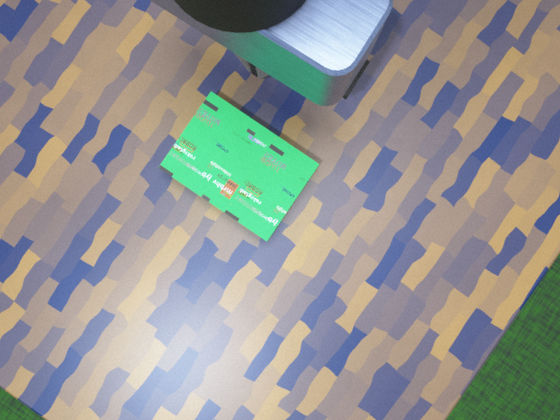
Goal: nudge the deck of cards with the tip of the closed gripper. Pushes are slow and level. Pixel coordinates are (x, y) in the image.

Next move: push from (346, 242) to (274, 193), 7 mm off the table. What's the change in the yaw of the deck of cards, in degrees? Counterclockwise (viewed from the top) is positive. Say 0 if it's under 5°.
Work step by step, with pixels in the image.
In the image, it goes mostly left.
The center of mass is at (239, 167).
The push's line passes through the center of mass.
Pushing left, through the center of mass, slides it with almost no turn.
Answer: 0
